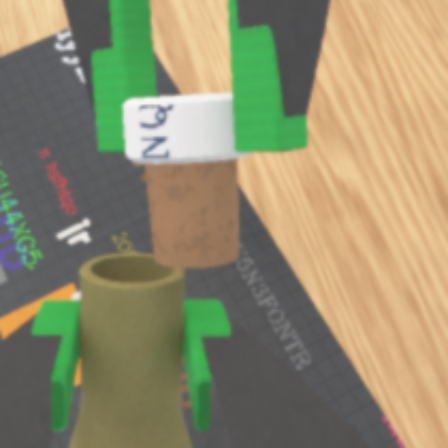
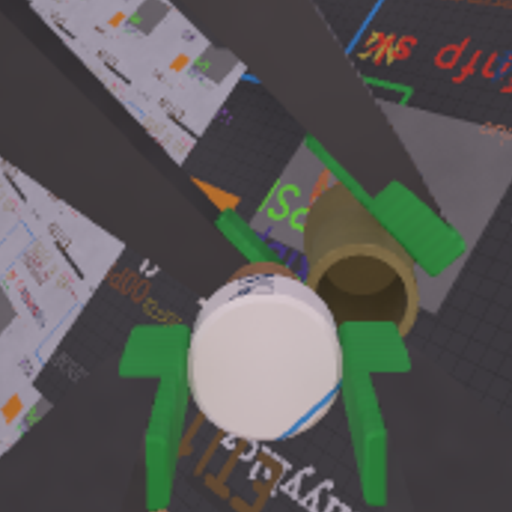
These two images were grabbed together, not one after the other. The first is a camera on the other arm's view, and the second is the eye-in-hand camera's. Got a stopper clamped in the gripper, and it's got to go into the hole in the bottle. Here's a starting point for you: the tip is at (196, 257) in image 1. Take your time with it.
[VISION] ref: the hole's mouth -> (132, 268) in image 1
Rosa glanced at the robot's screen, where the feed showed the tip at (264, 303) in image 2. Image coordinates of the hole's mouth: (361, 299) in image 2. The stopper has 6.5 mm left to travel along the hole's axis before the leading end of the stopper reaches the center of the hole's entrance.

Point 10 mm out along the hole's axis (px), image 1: (132, 220)
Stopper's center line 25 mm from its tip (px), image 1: (188, 118)
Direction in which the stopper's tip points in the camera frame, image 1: [0.07, 0.99, 0.10]
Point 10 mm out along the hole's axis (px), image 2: (360, 319)
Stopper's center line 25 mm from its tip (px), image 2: (265, 359)
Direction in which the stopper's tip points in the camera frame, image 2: [-0.02, -0.14, 0.99]
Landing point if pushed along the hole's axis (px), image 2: (268, 291)
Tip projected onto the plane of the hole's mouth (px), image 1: (195, 291)
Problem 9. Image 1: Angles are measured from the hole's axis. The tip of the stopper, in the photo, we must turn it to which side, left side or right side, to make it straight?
left
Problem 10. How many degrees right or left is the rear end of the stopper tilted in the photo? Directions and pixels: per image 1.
5° left.
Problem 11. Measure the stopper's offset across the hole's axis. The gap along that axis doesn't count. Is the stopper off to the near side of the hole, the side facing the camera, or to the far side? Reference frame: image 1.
near
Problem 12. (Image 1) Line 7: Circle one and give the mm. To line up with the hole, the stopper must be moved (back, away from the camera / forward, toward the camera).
Back, away from the camera, 12 mm
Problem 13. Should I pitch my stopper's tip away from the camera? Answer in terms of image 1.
Yes.
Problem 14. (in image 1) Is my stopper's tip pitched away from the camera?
No.
